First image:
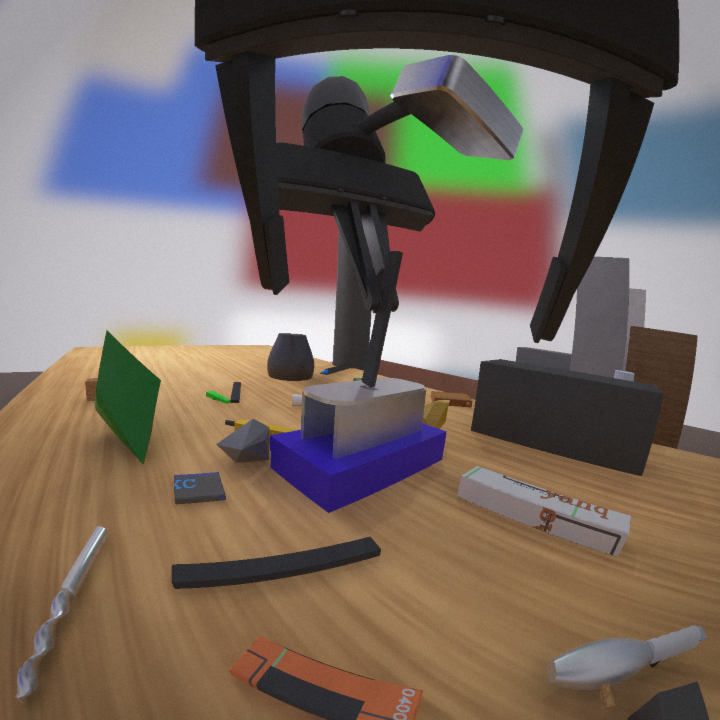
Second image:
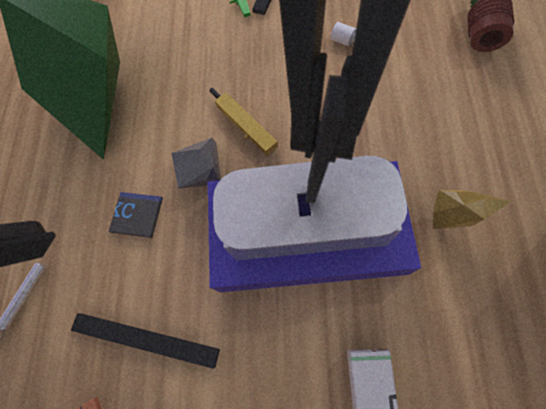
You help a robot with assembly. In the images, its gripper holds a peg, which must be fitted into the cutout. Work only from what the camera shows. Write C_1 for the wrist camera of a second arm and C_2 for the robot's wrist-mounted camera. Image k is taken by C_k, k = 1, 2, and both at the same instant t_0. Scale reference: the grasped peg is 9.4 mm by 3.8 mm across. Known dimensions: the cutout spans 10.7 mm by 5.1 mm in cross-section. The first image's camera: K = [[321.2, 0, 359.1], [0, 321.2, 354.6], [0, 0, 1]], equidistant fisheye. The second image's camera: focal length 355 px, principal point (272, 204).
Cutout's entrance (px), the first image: (369, 388)
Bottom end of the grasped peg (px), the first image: (368, 384)
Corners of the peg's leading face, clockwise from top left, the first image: (362, 382), (366, 382), (373, 387), (369, 387)
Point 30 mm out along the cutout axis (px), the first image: (373, 337)
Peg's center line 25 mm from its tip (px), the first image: (376, 345)
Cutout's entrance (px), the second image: (304, 204)
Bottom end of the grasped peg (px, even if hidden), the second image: (311, 192)
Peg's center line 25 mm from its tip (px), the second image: (315, 175)
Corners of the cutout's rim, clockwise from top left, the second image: (297, 193), (308, 192), (311, 215), (299, 216)
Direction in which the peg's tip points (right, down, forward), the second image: [0.04, 0.21, 0.98]
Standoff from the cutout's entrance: 1 mm
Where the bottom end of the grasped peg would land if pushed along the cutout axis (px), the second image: (311, 193)
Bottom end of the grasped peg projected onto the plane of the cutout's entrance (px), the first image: (367, 385)

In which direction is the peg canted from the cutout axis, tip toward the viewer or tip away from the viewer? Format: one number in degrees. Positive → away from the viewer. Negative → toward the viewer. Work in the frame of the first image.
+4

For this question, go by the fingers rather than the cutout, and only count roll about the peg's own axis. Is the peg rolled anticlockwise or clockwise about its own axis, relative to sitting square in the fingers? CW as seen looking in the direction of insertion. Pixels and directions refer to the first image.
Anticlockwise

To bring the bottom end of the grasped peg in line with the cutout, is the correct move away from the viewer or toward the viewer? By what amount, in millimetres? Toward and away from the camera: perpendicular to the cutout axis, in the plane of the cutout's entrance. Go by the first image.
6 mm toward

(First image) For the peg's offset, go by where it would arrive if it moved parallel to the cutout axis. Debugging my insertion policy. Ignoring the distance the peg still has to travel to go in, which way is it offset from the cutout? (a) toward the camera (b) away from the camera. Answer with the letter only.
b

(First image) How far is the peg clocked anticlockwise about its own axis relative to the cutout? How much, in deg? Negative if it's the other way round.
-11

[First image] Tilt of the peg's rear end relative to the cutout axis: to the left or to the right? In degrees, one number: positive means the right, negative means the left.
+7

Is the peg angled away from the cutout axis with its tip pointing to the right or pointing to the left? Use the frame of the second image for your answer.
Left
